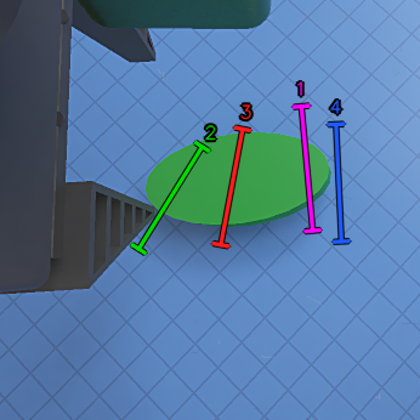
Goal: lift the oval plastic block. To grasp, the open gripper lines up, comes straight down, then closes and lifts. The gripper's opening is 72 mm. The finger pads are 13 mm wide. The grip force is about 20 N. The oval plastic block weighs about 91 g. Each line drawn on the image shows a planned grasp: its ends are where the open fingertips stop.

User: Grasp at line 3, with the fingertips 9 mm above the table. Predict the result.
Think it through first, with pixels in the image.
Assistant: Open fingertips: (220, 244) and (242, 129)
Way in: clear.
The fingers overlap it by 14 mm from their tips.
Width at the pads: 56 mm
Once gripped, the pads press on it about 5° from head-on.
Weight: about 91 g
Center of mass: (242, 180), 6 mm horizontally from the middle of where it's gripped
The pads can hold that.
Answer: It's held firmly, and lifts cleanly.
